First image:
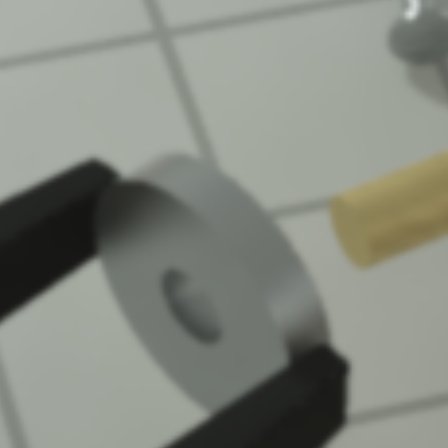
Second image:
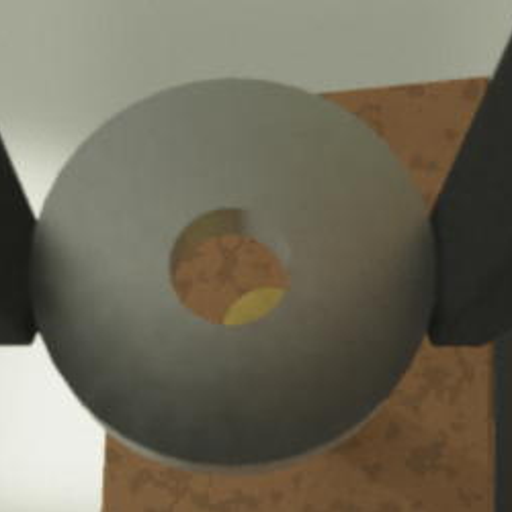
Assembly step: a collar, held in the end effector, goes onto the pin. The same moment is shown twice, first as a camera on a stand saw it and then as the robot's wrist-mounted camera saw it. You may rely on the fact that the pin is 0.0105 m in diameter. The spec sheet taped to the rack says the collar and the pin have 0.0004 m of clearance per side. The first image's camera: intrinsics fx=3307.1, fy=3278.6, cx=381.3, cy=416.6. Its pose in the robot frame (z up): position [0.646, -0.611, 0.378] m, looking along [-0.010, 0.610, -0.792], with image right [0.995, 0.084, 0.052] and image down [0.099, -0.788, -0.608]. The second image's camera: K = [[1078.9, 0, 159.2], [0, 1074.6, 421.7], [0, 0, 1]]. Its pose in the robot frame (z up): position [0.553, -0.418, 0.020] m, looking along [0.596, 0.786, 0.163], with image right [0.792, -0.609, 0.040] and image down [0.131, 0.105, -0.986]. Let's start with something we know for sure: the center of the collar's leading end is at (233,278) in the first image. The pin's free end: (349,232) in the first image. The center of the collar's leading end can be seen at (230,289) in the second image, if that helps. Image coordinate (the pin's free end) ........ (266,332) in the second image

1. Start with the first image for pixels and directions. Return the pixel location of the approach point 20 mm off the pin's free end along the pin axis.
(214,287)
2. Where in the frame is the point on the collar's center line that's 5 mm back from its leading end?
(205,298)
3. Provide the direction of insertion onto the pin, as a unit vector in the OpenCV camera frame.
[0.86, -0.37, 0.34]
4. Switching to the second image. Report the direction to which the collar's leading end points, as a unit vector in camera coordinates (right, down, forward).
[0.06, 0.18, 0.98]
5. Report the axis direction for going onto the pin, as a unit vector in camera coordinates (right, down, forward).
[0.30, 0.17, 0.94]
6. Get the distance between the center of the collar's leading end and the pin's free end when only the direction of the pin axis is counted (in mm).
17.1 mm
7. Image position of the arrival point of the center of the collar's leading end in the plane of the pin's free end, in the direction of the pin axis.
(265,331)
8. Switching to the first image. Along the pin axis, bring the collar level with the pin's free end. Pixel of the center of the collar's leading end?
(349,232)
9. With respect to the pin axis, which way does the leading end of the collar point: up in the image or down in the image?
Up
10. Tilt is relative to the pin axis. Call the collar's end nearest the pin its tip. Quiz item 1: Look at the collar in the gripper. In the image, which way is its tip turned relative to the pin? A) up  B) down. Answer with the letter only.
A
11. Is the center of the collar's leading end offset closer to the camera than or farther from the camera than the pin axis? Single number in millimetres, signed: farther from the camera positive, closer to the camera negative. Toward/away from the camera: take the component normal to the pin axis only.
0.0
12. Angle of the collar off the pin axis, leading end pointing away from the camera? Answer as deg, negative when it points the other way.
9
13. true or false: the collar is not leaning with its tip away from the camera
false
